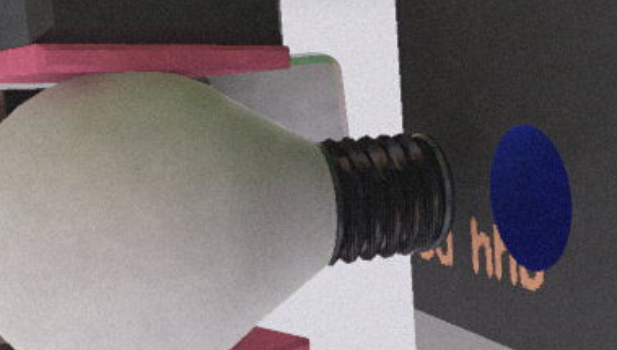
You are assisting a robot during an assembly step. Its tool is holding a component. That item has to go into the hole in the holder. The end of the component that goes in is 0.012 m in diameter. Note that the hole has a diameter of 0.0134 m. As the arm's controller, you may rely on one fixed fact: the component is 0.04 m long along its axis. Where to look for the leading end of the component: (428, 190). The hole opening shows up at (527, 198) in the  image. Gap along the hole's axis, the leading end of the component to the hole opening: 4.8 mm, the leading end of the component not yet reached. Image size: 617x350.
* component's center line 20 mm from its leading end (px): (223, 214)
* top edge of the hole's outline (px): (519, 125)
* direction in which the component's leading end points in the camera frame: [0.85, -0.08, 0.51]
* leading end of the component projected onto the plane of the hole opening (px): (470, 186)
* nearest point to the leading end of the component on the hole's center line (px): (483, 204)
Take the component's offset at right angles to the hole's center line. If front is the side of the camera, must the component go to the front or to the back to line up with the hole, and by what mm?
To the front, 10.4 mm.
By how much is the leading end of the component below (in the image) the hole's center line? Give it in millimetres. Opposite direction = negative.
-1.8
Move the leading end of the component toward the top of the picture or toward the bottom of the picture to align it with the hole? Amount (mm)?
1.8 mm down
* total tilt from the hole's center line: 0.5°
